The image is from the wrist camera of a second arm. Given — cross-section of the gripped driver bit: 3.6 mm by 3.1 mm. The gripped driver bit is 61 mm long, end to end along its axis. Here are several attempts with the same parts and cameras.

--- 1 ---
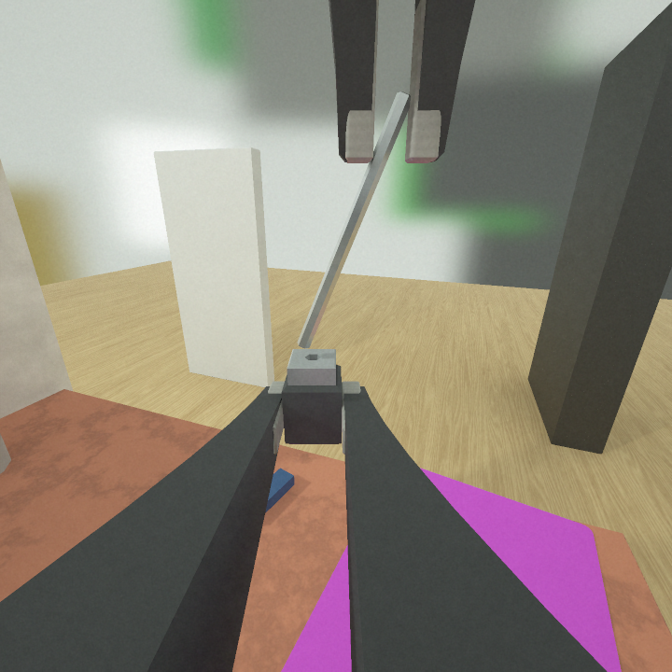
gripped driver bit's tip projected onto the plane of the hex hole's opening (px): (303, 357)

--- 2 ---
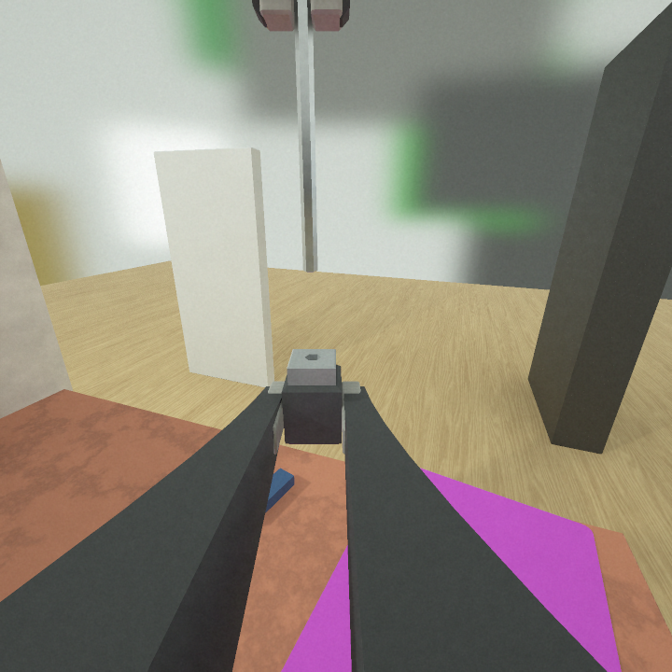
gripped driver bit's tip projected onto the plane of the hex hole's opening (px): (312, 357)

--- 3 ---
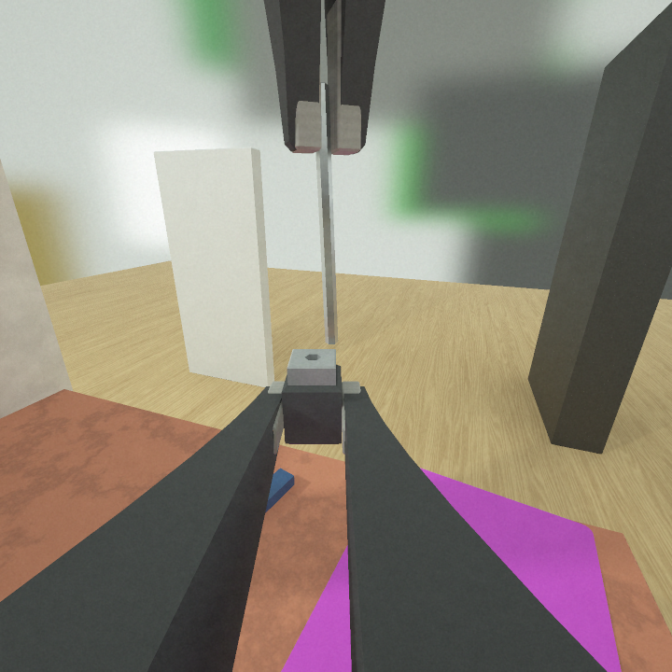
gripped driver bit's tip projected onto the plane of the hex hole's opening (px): (331, 350)

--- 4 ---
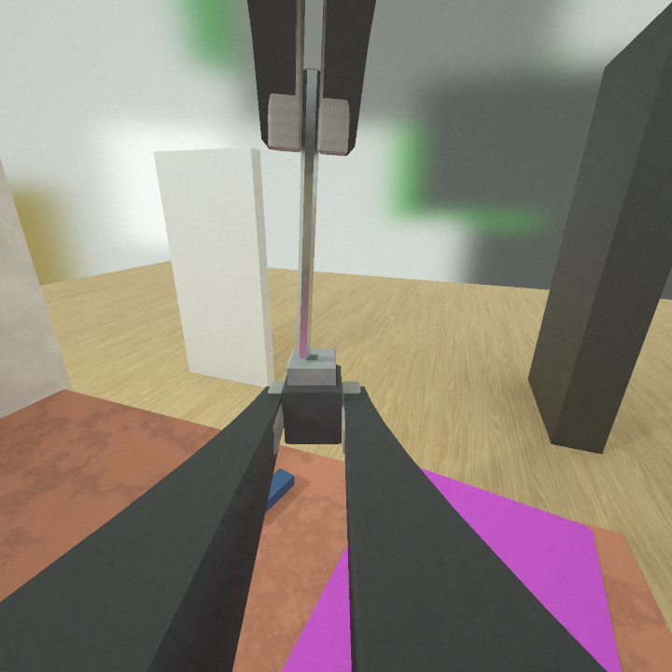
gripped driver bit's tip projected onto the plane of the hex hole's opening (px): (303, 360)

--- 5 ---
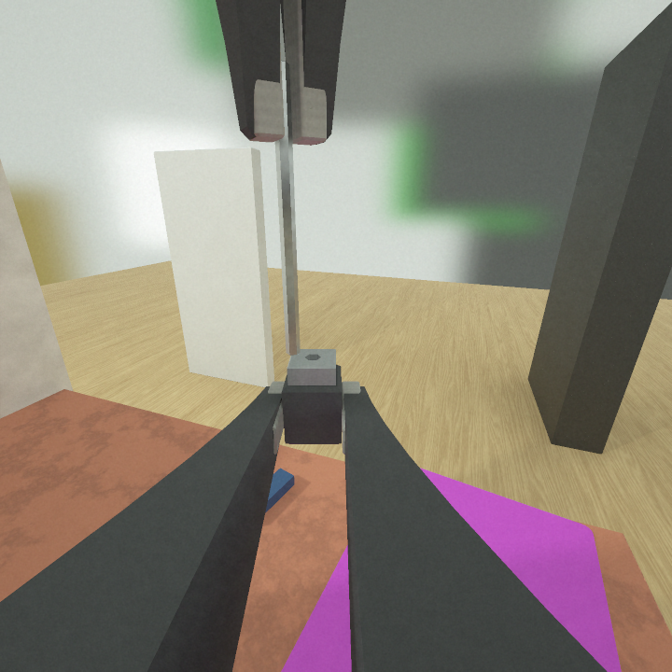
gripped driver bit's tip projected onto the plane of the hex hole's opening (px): (293, 364)
